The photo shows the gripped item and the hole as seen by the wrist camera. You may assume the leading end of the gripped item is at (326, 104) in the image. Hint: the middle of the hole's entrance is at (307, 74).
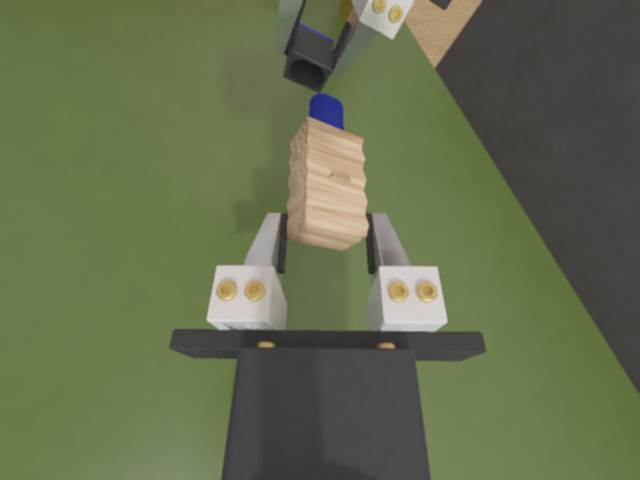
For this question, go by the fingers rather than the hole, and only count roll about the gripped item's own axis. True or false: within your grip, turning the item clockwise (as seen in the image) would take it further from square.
True

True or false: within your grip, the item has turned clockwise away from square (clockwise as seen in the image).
True

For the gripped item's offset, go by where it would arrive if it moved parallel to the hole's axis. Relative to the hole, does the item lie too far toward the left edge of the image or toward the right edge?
It lies too far toward the right edge.

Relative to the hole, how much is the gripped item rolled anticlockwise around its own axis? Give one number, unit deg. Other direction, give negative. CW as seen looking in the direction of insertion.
-5

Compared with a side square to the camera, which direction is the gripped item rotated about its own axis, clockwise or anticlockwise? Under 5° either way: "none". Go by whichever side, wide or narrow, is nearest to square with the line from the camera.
clockwise

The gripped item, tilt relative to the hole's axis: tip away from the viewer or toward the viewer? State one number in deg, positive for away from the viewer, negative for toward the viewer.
-4

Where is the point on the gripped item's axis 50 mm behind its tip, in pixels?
(326, 199)

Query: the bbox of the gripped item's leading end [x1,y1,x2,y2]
[310, 93, 342, 114]

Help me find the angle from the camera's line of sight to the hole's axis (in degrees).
35°

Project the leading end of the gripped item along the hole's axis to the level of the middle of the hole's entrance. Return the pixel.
(328, 76)
